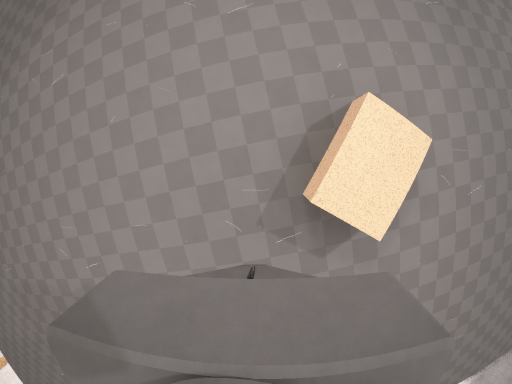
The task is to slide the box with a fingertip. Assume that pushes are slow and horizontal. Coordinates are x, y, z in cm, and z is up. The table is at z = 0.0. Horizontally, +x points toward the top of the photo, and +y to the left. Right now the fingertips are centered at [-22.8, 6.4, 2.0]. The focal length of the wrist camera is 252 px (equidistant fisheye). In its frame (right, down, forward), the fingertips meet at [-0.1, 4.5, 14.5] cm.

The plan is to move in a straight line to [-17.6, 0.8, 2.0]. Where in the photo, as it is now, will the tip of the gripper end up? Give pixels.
[354, 182]

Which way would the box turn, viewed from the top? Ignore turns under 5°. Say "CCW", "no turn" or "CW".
no turn
